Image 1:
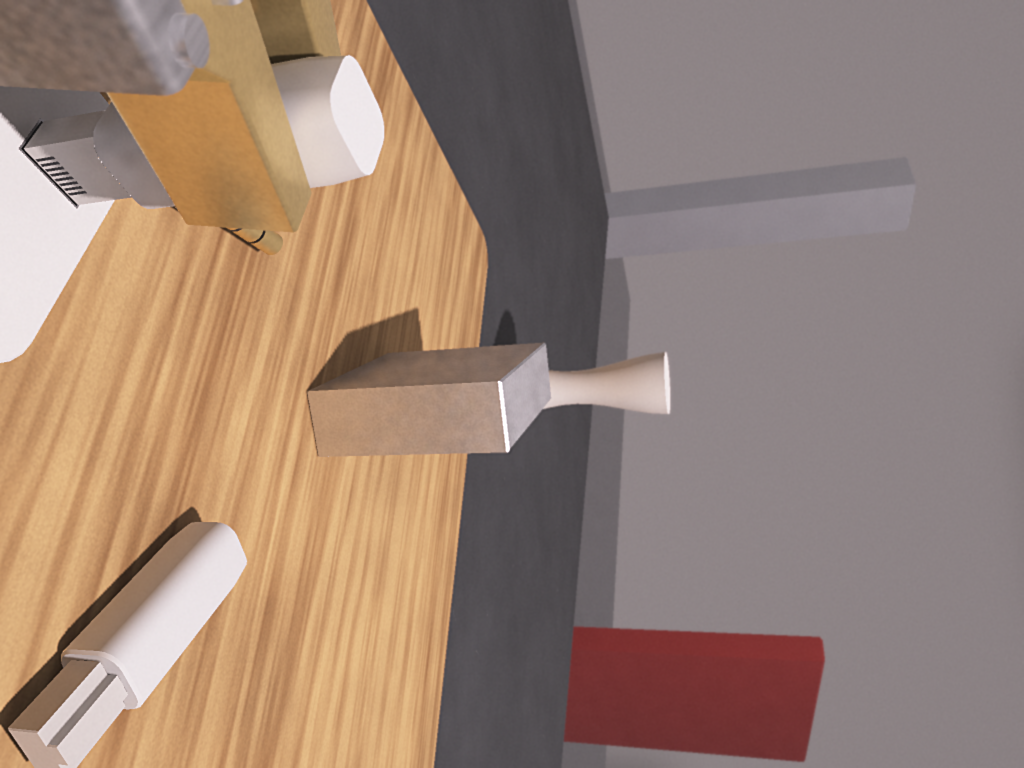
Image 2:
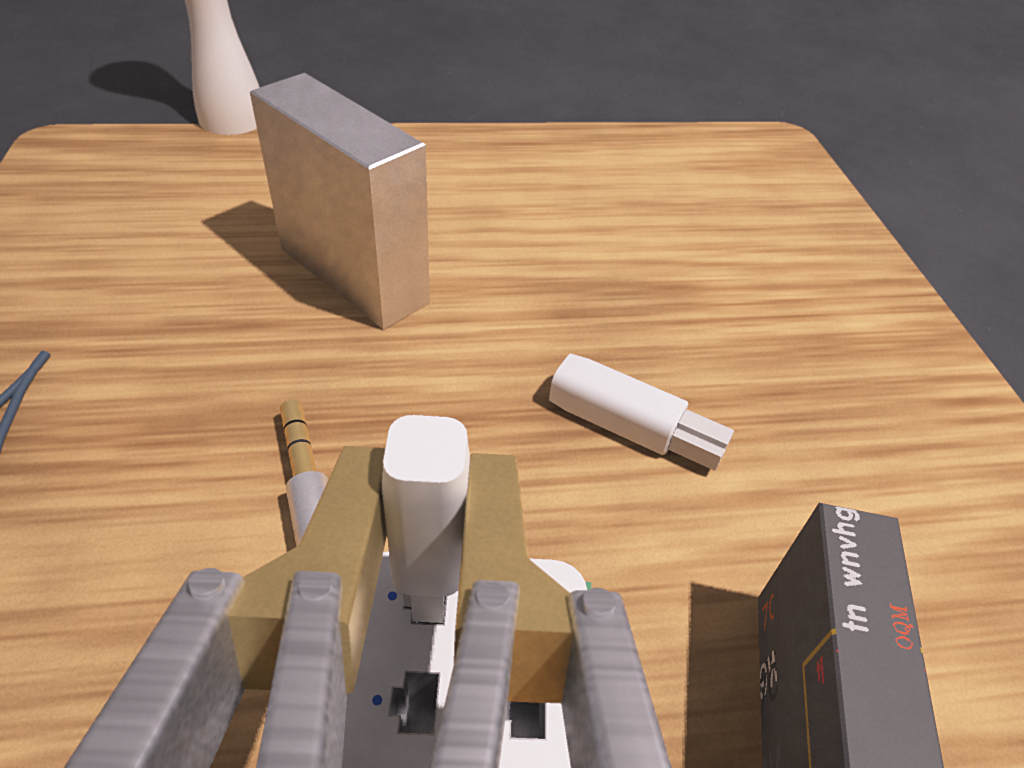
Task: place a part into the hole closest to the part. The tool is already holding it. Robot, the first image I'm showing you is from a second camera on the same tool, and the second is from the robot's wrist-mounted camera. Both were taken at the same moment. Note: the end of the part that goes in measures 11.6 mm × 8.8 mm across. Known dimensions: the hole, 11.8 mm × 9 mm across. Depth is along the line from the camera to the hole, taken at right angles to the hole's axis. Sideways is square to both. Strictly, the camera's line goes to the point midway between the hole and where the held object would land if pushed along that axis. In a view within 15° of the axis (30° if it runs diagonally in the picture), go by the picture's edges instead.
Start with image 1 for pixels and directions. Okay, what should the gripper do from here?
It's lined up and straight, so guide it straight in.
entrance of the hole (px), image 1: (59, 164)
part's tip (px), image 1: (60, 164)
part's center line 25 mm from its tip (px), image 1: (189, 143)
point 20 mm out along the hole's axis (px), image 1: (161, 147)
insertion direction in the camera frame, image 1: [-0.96, 0.05, 0.28]
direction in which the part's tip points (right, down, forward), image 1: [-0.96, 0.04, 0.28]
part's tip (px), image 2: (430, 597)
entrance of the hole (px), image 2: (430, 598)
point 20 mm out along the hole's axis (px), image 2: (428, 551)
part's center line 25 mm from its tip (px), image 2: (428, 538)
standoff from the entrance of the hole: 0.2 mm
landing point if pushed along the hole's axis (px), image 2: (430, 598)
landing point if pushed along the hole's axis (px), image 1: (59, 164)
